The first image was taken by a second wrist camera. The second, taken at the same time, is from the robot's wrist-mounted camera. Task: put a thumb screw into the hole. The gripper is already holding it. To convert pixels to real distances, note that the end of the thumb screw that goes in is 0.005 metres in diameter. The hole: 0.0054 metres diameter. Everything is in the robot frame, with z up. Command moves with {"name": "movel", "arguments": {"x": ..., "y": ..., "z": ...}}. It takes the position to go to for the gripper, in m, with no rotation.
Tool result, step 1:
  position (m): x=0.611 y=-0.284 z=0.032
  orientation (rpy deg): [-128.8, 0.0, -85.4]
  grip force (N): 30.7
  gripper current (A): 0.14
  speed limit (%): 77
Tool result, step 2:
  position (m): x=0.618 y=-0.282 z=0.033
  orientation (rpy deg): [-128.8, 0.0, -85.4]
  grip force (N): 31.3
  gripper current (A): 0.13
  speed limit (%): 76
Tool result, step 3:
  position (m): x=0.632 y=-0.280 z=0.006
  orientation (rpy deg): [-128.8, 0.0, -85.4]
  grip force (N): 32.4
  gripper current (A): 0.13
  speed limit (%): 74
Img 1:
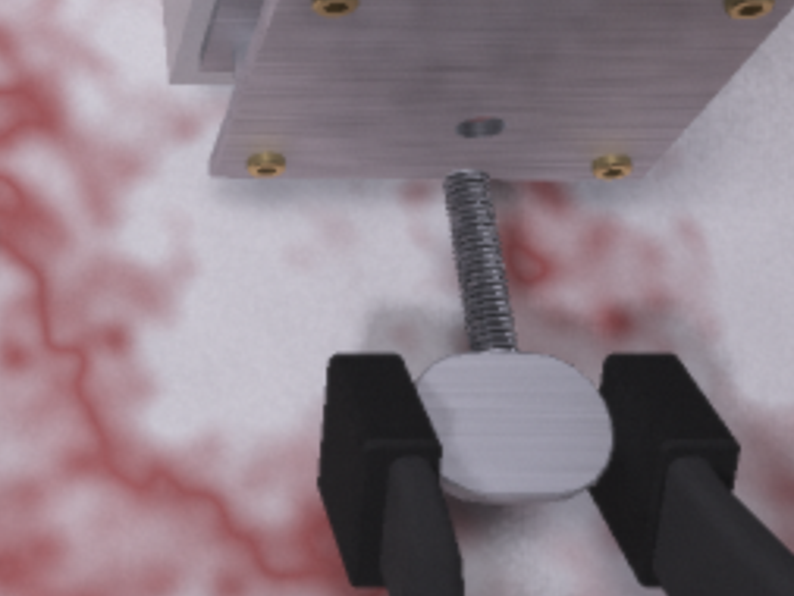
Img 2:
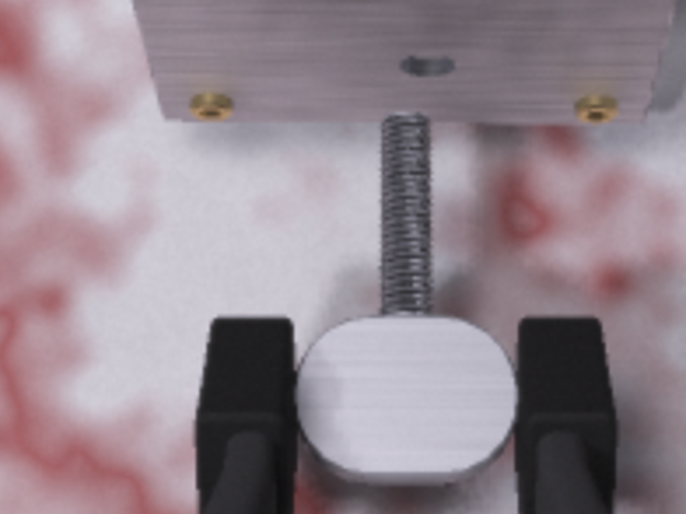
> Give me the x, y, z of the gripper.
x=0.632 y=-0.280 z=0.006

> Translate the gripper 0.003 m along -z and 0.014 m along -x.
{"name": "movel", "arguments": {"x": 0.618, "y": -0.280, "z": 0.003}}
